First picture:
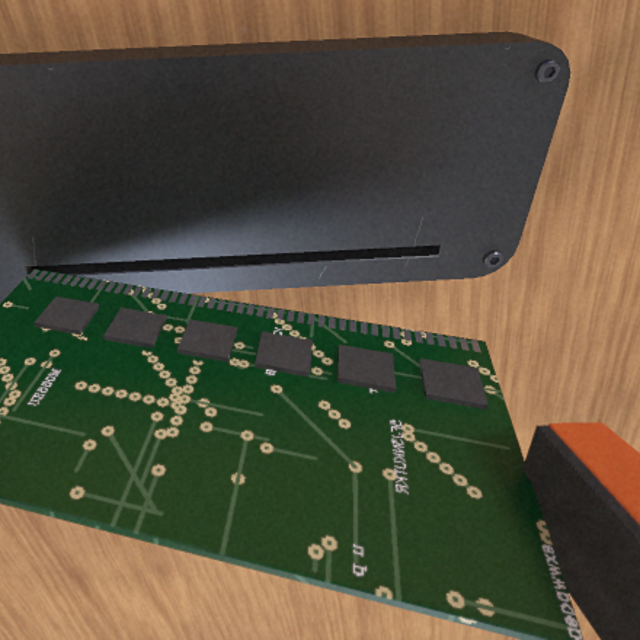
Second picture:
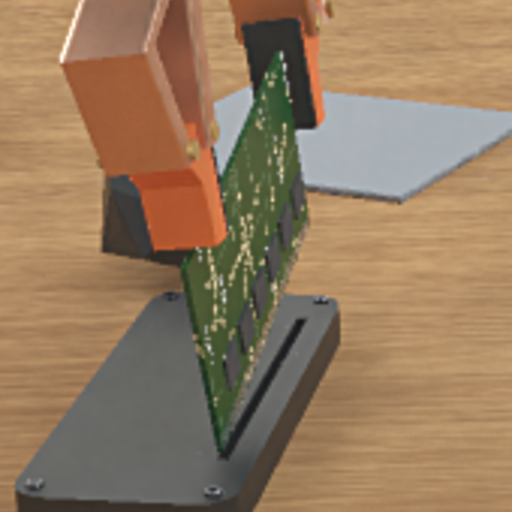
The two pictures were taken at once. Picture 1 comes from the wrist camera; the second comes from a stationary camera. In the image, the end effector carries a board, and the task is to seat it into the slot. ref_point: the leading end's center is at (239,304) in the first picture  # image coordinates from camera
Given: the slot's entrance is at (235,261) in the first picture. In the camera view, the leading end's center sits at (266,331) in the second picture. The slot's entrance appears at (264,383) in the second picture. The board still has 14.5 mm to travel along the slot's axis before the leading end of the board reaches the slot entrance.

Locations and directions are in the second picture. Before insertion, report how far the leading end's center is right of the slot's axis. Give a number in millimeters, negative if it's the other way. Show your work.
Leading end at (266,331), slot at (264,383)
Gap along the axis ≈ 14.5 mm
Pushed straight in, it lands at (269,385)
Its miss has a component of 4.5 px right
Scale that way ≈ 3.97 px/mm
Offset = 4.5 / 3.97 = 1.1 mm
Answer: 1.1

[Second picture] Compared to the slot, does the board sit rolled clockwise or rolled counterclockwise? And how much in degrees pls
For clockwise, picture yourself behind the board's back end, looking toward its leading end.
3° clockwise

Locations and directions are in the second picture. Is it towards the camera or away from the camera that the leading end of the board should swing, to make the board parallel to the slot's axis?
towards

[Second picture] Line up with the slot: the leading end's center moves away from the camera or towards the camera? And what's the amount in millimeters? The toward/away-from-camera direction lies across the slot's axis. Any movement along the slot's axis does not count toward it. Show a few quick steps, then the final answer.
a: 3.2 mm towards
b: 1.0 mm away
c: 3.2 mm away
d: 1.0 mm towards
The second picture: leading end at (266,331), slot at (264,383)
The first picture: leading end at (239,304), slot at (235,261)
Let g be the gap along the axis, d the offset away from the second picture's camera, and s the offset to the right in the second picture
s ≈ 1.1 mm
In the second picture it looks 13.1 mm out along the axis: 0.93 g + 0.37 d = 13.1
In the first picture it looks -0.9 mm across the axis (right is positive): 1.0 d + 0.05 s = -0.9
Solving: g = 14.5 mm, d = -1.0 mm
Answer: b
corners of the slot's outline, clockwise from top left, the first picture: (32,267), (435,246), (432,256), (34,276)
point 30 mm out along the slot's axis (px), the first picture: (254,349)
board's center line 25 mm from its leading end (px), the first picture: (214,387)
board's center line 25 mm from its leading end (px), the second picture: (251,250)
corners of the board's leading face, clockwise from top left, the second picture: (302,228), (308,228), (226,445), (219,445)
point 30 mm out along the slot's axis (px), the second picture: (258,271)
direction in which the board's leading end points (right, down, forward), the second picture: [0.14, 0.80, 0.58]
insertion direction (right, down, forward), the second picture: [0.05, 0.94, 0.33]
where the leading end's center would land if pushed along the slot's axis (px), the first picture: (232,266)

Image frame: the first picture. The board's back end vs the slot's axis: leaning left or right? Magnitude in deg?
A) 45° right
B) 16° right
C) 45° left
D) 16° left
D

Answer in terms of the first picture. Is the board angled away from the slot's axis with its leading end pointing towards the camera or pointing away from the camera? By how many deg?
5° away

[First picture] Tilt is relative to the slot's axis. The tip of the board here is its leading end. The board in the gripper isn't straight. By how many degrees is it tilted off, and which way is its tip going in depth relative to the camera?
5°, tip away from the camera
